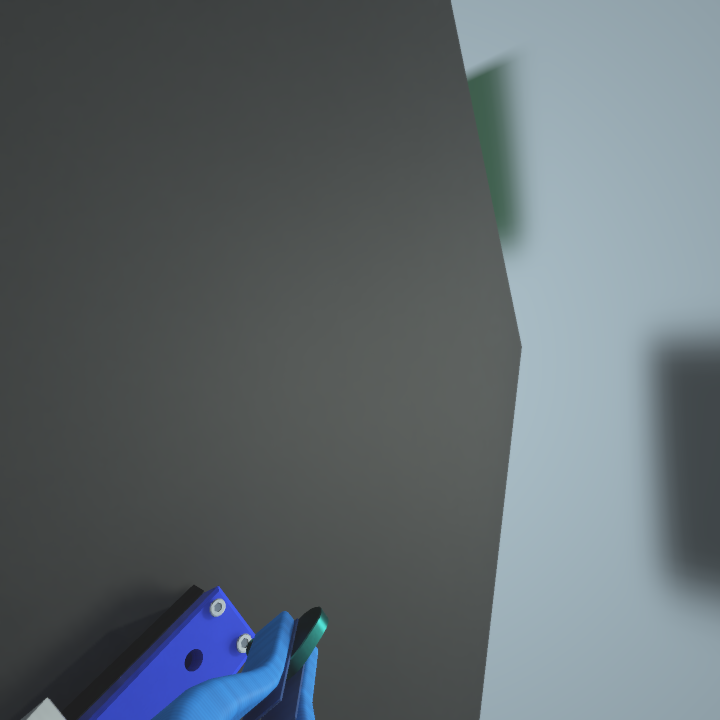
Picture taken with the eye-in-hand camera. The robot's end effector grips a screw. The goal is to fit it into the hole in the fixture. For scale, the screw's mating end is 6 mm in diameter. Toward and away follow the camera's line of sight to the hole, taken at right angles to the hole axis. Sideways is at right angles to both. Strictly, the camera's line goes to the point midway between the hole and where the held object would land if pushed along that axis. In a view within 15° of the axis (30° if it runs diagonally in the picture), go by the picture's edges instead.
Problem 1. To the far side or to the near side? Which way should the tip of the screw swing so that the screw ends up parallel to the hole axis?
Far side

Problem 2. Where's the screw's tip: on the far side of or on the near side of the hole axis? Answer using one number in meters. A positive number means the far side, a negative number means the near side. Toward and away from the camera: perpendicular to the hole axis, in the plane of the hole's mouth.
0.012

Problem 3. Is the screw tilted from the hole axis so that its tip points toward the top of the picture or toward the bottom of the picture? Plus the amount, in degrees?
Down, 1.3°

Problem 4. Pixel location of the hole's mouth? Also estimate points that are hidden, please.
(193, 660)

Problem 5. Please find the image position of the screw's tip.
(253, 649)

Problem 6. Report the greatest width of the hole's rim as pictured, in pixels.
24 px

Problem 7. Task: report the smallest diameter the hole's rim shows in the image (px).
17 px

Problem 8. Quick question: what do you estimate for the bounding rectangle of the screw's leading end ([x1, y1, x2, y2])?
[245, 638, 261, 660]

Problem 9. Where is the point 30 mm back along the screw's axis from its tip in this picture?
(301, 641)

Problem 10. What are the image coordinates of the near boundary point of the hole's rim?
(184, 660)

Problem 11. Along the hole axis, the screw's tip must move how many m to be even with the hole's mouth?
Can't tell exactly when looking along the axis: roughly 0.013 to 0.032 m. A look from the side would help.

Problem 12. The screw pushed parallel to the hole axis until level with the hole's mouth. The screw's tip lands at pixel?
(226, 651)
